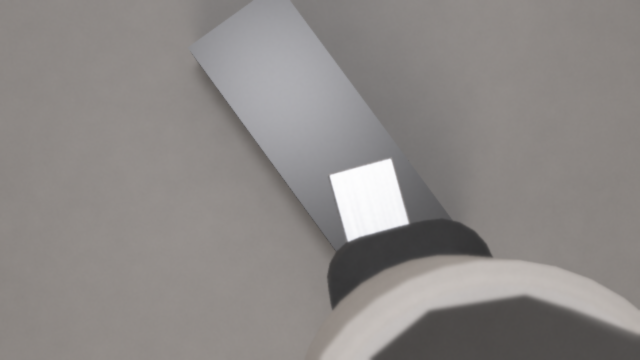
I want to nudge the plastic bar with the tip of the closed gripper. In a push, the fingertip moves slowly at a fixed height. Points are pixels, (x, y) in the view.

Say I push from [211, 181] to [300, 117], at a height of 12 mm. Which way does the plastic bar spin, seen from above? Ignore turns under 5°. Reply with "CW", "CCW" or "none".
CW
